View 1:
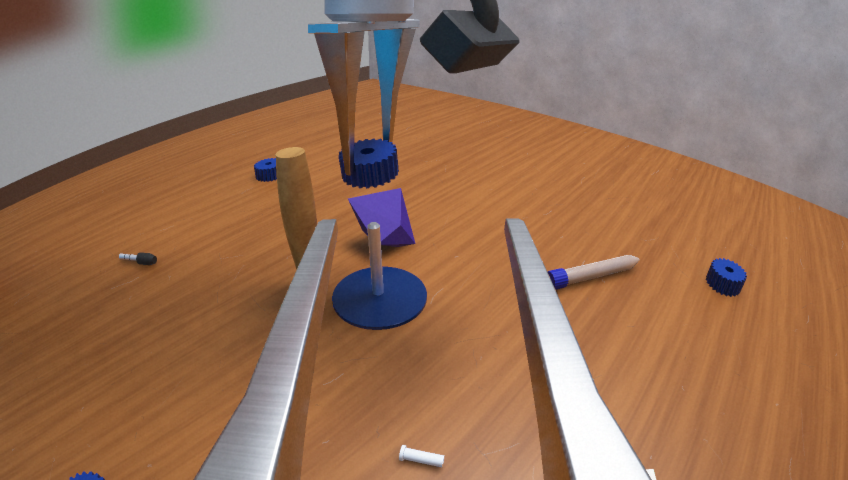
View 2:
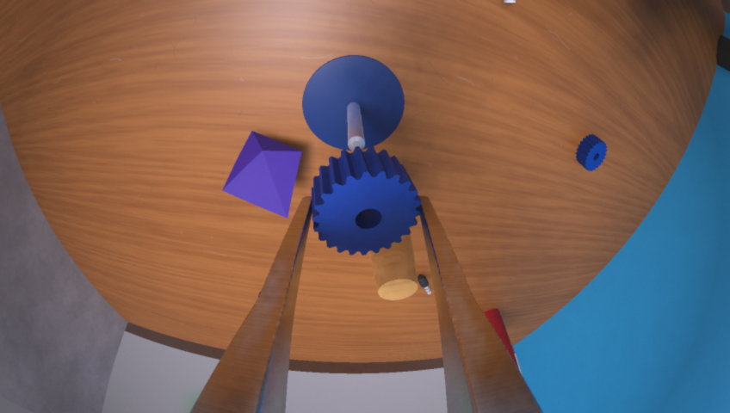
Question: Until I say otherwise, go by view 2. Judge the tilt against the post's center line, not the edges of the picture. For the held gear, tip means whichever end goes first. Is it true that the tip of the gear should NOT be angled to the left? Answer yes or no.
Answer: yes
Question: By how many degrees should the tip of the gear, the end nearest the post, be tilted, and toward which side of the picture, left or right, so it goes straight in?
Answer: 6° to the right
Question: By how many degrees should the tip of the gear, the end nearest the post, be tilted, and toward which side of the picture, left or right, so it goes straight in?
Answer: 6° to the right
